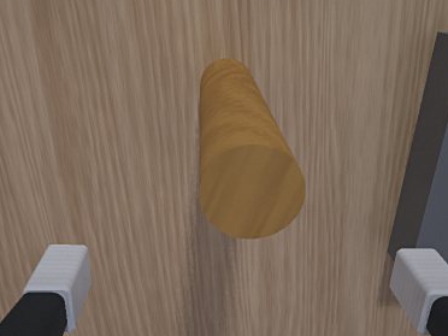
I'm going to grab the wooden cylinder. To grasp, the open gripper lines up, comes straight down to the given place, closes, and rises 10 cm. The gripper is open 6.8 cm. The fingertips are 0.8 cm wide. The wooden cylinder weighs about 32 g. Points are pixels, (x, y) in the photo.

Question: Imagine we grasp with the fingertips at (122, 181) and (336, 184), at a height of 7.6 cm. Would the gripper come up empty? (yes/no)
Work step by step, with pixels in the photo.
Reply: Way in: clear.
The fingers overlap it by 3.3 cm from their tips.
They only catch its edge, so the first finger pushes it aside.
Answer: yes
